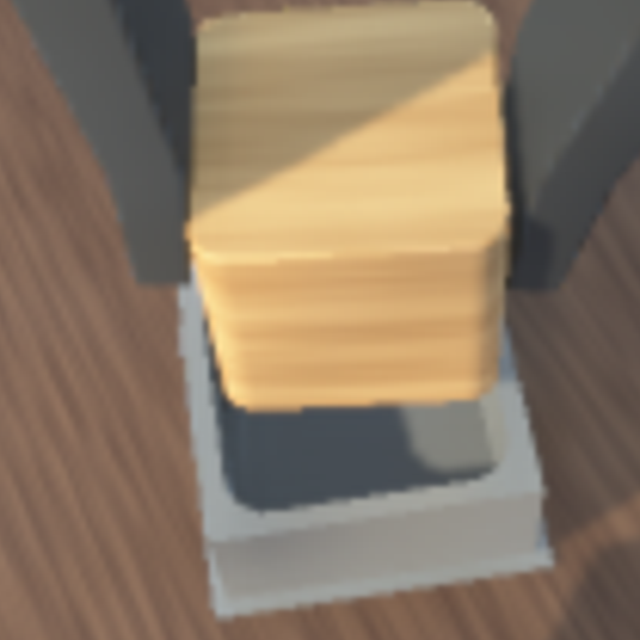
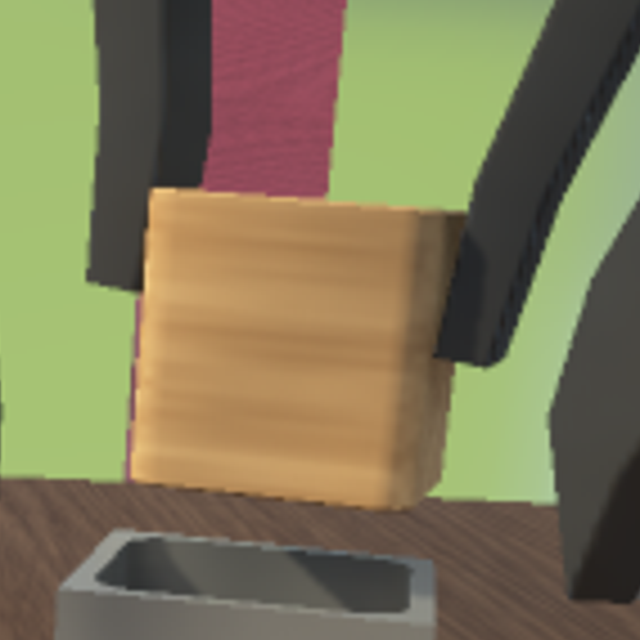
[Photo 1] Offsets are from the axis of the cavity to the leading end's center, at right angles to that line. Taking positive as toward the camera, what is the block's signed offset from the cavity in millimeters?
-6 mm
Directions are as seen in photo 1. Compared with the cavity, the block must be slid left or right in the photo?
Left
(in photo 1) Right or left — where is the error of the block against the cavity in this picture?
Right
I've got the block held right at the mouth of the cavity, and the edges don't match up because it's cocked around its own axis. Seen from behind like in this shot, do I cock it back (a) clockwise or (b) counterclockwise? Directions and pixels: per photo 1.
b
